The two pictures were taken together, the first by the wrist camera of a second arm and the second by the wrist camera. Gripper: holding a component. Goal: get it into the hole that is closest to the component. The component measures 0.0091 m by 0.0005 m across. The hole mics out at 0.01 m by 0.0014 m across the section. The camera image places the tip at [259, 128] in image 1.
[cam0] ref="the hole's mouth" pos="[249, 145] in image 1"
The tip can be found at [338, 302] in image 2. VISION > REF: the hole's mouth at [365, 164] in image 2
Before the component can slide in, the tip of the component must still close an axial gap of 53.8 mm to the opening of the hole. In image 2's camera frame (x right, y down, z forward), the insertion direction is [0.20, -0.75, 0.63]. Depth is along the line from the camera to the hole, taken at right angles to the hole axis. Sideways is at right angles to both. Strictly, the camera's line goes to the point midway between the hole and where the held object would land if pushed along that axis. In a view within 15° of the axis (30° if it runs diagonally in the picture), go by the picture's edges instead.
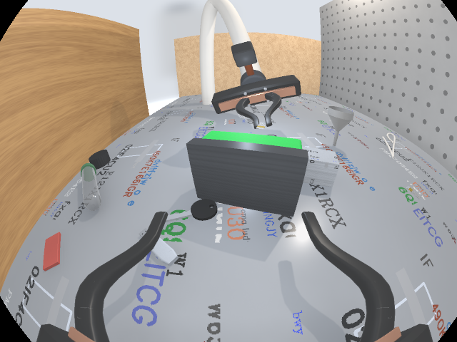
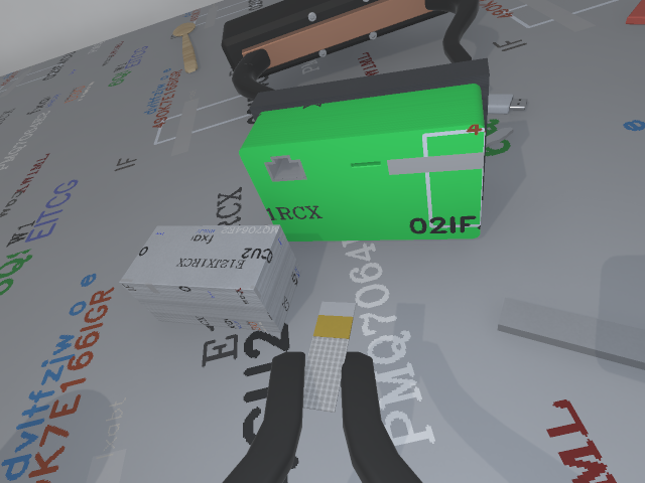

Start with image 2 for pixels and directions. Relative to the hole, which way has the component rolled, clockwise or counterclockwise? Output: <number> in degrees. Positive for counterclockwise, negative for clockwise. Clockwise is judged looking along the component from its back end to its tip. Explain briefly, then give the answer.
Across its tip, its midline runs from [322, 302] to [356, 303]
Matched to the hole, that would run from [322, 301] to [356, 303]
So it's rolled about 1° counterclockwise
Answer: 1
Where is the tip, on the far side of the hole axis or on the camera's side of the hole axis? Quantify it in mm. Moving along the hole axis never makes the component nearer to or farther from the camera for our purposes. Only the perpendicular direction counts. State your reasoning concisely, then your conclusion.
Image 2: tip at [338, 302], hole at [365, 164]
Image 1: tip at [259, 128], hole at [249, 145]
Let g be the gap along the axis, d the offset away from image 2's camera, and s the offset to the right in image 2
s ≈ 0.8 mm
In image 2 it looks 35.4 mm out along the axis: 0.63 g + 0.78 d = 35.4
In image 1 it looks 23.7 mm out along the axis: 0.47 g - 0.61 d - 0.63 s = 23.7
Solving: g = 53.9 mm, d = 1.9 mm
Answer: 1.9 mm to the far side
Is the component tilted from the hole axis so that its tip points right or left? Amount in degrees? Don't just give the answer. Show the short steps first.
Tip at [338, 302]
20 mm back along its center line: [321, 378]
If it were straight, that would be at [323, 378]
The difference has a component of 1.6 px left
At about 4.45 px/mm, that's 1.6 / 4.45 = 0.4 mm
Its back end leans asin(0.4 / 20) = 1° that way, so its tip points right
Answer: 1 deg right
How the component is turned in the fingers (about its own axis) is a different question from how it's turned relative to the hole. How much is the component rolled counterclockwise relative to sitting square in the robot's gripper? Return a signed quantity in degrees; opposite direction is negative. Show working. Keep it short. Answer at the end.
Across its tip, its midline runs from [322, 302] to [356, 303]
Square in the fingers, that would run from [321, 299] to [356, 306]
So it's rolled about 16° counterclockwise
Answer: 16
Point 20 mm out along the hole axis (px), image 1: [253, 137]
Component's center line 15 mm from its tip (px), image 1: [262, 125]
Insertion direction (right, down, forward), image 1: [-0.31, 0.53, -0.79]
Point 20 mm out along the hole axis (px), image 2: [356, 205]
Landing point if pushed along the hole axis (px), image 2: [366, 170]
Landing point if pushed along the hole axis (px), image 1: [249, 147]
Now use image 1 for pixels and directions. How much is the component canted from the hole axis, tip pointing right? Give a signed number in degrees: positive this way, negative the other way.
-1
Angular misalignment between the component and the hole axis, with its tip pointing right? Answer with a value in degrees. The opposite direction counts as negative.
-1
